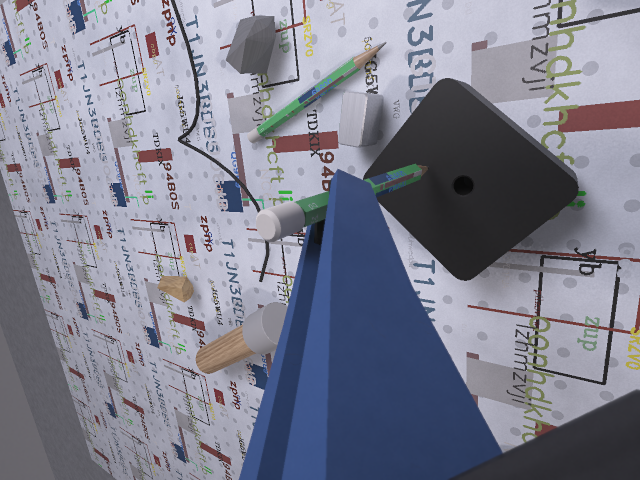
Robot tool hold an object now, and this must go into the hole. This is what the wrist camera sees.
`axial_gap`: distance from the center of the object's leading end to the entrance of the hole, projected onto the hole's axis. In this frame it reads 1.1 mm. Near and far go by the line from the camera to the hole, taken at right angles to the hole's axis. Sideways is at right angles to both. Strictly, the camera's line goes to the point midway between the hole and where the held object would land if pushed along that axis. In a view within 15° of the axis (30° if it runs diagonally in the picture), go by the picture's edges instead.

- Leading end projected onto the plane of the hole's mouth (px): (429, 167)
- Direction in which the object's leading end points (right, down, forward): [0.58, -0.27, 0.77]
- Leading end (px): (428, 167)
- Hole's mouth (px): (462, 186)
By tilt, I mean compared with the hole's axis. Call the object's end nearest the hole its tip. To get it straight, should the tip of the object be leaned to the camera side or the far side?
Lean it 2.6° to the far side.
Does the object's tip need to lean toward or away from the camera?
It needs to lean away from the camera.
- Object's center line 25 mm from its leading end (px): (409, 174)
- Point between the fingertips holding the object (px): (338, 198)
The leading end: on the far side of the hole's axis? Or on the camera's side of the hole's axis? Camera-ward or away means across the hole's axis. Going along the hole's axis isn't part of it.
Far side
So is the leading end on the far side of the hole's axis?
Yes
